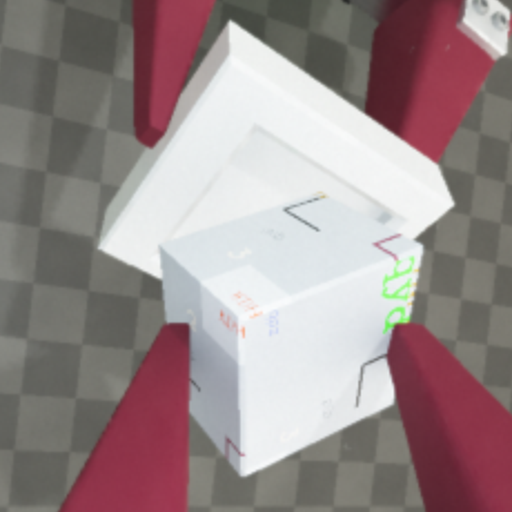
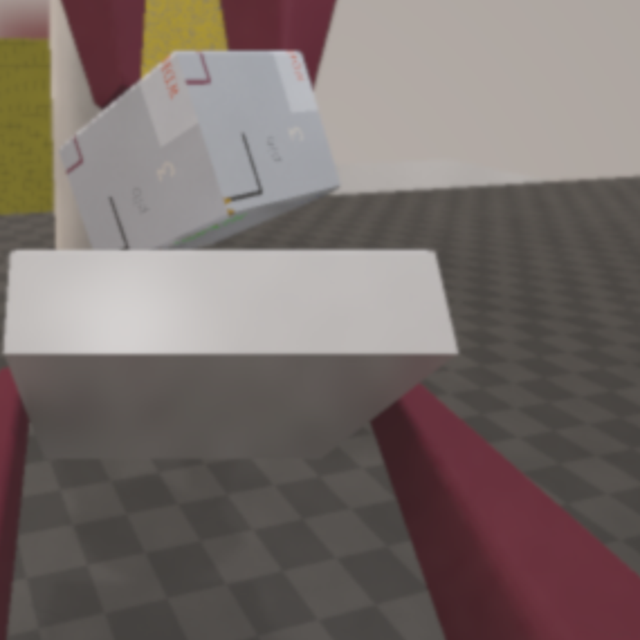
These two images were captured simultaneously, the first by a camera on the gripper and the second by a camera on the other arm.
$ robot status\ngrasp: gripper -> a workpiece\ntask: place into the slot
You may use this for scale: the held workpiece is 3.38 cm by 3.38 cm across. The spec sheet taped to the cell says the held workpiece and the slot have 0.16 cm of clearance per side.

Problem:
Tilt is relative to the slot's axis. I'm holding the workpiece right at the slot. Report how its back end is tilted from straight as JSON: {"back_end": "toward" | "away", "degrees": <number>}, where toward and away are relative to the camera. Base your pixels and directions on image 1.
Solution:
{"back_end": "toward", "degrees": 8.4}

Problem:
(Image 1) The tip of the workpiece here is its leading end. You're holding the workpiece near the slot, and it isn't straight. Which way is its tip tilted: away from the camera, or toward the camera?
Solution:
away

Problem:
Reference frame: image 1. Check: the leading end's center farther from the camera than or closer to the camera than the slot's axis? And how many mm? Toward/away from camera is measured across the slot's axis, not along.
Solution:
5.3 mm closer

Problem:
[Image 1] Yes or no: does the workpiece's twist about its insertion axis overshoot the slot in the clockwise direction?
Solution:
No

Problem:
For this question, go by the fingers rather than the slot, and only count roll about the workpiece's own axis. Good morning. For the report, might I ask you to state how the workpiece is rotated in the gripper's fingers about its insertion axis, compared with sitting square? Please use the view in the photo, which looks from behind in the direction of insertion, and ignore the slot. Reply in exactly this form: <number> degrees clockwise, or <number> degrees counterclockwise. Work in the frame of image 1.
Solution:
3.8 degrees counterclockwise
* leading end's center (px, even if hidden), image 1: (242, 294)
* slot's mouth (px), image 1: (273, 240)
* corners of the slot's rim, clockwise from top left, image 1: (257, 135), (395, 222), (285, 319), (160, 257)
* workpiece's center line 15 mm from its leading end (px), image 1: (288, 333)
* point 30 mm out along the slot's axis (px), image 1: (281, 340)
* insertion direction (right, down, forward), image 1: [0.05, -0.74, 0.67]
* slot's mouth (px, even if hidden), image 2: (178, 336)
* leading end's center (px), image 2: (218, 233)
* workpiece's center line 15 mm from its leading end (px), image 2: (193, 157)
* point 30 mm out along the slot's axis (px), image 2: (171, 199)
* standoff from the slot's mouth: 22.2 mm
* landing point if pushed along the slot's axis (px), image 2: (226, 337)
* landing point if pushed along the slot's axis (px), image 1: (240, 223)

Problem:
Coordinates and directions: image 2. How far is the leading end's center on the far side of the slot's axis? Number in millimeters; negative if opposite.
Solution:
1.8

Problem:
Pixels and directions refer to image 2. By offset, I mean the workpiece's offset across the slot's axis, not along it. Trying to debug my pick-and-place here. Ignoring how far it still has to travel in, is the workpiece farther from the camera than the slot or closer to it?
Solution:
Farther
